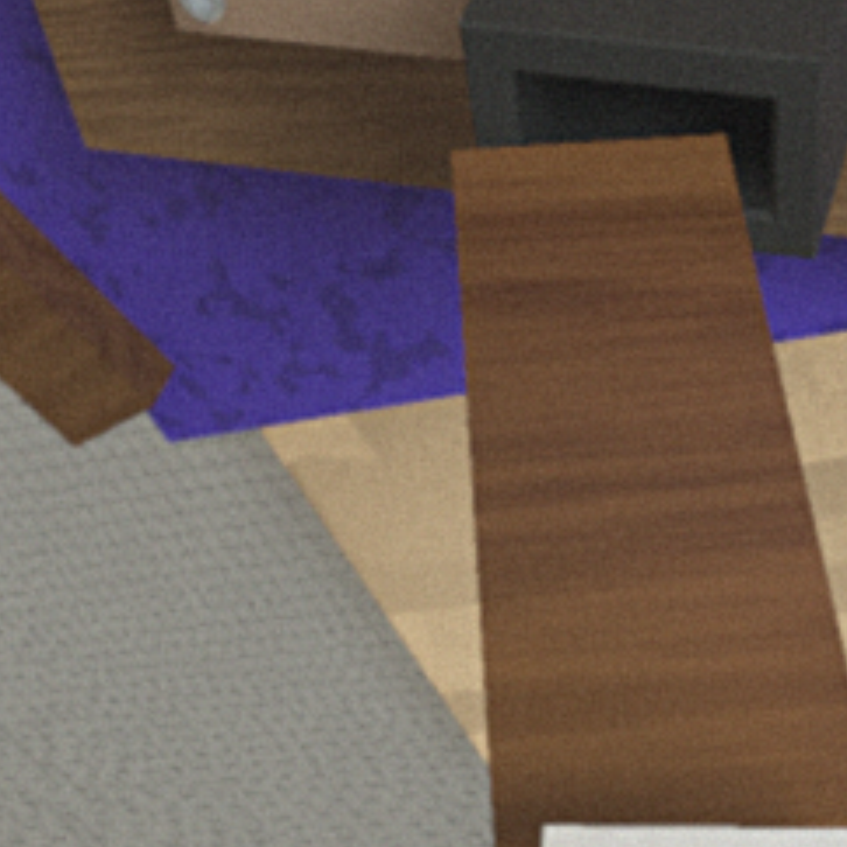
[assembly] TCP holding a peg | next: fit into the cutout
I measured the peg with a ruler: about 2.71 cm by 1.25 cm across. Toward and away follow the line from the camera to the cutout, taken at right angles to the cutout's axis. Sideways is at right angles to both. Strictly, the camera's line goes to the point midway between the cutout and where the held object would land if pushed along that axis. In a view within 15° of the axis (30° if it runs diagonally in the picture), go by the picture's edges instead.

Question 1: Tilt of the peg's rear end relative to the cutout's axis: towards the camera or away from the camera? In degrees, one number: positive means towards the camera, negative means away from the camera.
11
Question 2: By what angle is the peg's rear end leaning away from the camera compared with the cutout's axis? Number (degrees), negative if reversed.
-11
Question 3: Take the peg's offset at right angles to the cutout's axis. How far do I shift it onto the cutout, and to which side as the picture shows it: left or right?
3 mm to the right
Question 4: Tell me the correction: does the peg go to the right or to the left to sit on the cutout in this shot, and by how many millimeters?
To the right, 3 millimeters
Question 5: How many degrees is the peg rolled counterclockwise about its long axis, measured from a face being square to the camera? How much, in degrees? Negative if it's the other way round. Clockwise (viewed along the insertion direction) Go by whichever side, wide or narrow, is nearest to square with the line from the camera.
-5
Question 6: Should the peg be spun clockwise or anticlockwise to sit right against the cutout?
anticlockwise
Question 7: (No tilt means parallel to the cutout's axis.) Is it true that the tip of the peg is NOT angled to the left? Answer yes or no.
no
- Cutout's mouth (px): (643, 147)
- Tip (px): (591, 201)
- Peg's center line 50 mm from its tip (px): (638, 531)
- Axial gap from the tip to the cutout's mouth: 11 mm
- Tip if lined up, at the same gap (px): (618, 210)
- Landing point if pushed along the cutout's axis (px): (617, 138)
